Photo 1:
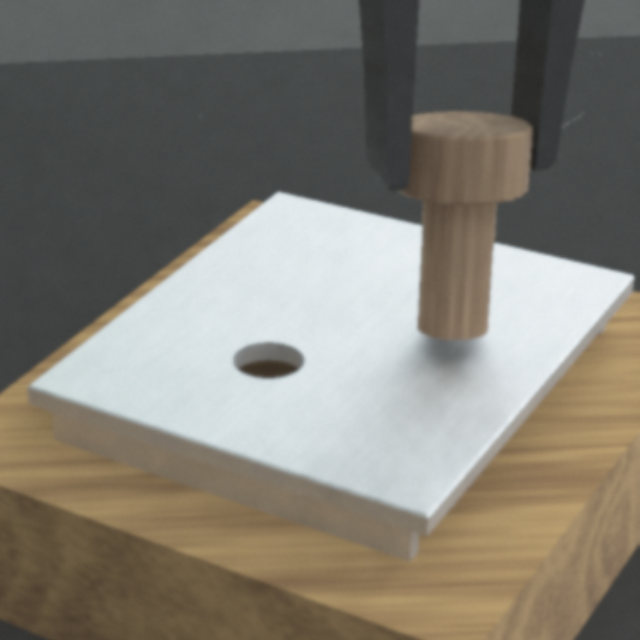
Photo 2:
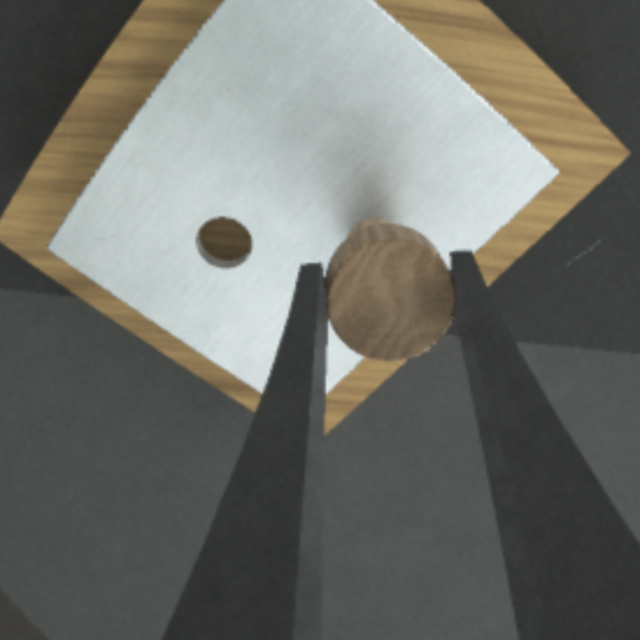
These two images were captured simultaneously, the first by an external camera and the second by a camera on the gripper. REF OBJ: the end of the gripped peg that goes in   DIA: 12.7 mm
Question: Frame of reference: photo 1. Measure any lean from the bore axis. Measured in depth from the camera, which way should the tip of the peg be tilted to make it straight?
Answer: Away from the camera
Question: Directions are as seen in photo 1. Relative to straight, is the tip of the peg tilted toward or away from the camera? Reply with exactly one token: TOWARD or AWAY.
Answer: TOWARD
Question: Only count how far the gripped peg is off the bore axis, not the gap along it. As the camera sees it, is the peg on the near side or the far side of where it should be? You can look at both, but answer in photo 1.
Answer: the far side
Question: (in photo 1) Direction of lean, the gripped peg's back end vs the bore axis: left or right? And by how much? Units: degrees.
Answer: 0°
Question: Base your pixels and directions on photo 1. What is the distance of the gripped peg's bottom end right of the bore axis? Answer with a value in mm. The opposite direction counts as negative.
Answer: 33
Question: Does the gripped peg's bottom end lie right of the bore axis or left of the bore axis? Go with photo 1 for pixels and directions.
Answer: Right
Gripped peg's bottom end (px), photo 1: (452, 328)
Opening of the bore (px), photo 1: (268, 360)
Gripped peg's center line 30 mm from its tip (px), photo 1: (461, 165)
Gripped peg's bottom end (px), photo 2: (374, 245)
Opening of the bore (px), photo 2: (224, 243)
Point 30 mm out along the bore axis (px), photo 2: (201, 314)
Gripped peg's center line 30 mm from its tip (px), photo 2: (387, 289)
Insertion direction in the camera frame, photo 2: [-0.07, -0.54, 0.84]
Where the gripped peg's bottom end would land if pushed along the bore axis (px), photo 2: (374, 240)
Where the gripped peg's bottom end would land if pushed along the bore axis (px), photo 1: (451, 340)
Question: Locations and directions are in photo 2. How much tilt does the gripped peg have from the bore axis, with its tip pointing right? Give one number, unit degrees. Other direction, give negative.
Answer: -1
